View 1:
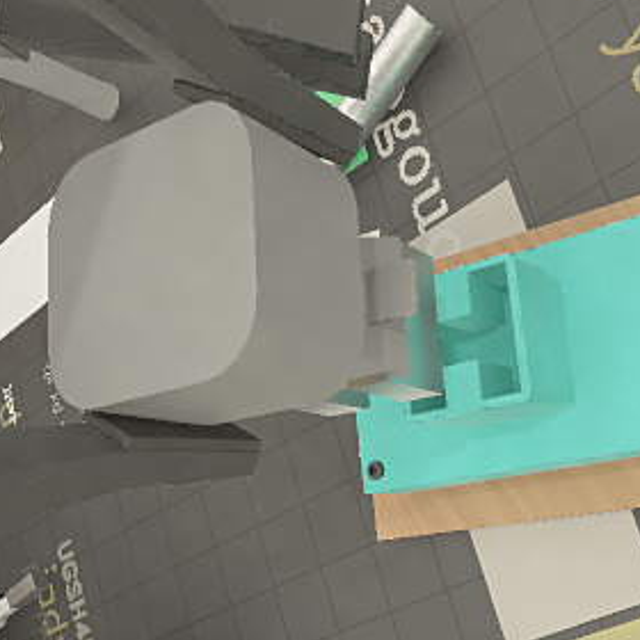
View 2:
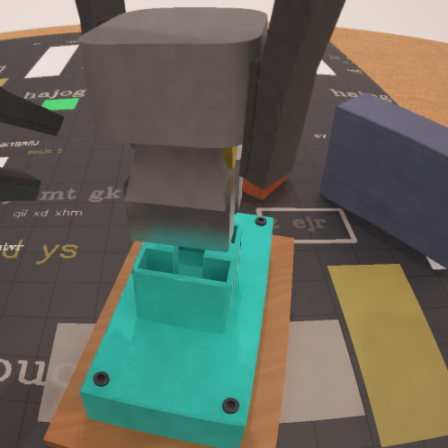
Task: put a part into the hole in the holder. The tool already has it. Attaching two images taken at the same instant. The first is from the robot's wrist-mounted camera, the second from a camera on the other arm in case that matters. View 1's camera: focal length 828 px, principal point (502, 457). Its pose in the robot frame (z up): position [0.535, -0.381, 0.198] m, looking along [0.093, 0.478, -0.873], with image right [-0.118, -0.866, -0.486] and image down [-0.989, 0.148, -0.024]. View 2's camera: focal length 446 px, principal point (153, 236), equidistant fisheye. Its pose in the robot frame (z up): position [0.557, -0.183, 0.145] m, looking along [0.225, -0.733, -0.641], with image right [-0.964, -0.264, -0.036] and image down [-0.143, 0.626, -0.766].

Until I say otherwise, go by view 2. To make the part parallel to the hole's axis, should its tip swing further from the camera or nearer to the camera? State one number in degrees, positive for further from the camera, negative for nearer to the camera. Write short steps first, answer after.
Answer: If it were straight, the part would be seen about 52° from end-on
It's seen about 54° from end-on
Its back end leans 54 - 52 = 2° further from the camera, so its tip points nearer to the camera
Answer: 2
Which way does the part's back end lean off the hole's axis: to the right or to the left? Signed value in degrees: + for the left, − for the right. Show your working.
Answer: Tip at (189, 218)
50 mm back along its center line: (181, 48)
If it were straight, that would be at (191, 49)
The difference has a component of 9.5 px to the left
At about 4.27 px/mm, that's 9.5 / 4.27 = 2.2 mm
Its back end leans asin(2.2 / 50) = 3° that way, so its tip points to the right
Answer: 3
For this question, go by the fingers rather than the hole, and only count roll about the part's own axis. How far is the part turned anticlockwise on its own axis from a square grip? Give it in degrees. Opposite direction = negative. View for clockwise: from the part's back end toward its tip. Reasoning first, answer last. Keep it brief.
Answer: Across its tip, its midline runs from (147, 214) to (233, 223)
Square in the fingers, that would run from (159, 202) to (223, 237)
So it's rolled about 31° anticlockwise
Answer: 31
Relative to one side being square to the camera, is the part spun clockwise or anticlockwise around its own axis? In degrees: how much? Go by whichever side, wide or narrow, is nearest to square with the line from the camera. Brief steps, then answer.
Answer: Across its tip, its midline runs from (147, 214) to (233, 223)
Square to the camera, that would run from (145, 220) to (233, 217)
So it's rolled about 14° clockwise
Answer: 14° clockwise
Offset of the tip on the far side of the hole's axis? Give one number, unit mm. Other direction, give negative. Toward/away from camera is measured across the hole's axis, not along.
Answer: -7.0
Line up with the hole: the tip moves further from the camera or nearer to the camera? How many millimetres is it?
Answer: 7.0 mm further
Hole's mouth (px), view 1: (456, 340)
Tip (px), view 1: (384, 340)
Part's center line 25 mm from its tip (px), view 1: (297, 311)
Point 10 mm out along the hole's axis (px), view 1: (430, 333)
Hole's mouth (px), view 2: (190, 245)
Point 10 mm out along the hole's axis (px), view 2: (191, 221)
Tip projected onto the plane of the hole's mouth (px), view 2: (188, 260)
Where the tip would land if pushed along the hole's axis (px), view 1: (430, 351)
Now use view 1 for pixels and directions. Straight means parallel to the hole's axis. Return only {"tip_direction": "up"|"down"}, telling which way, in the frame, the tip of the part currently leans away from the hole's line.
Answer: {"tip_direction": "down"}
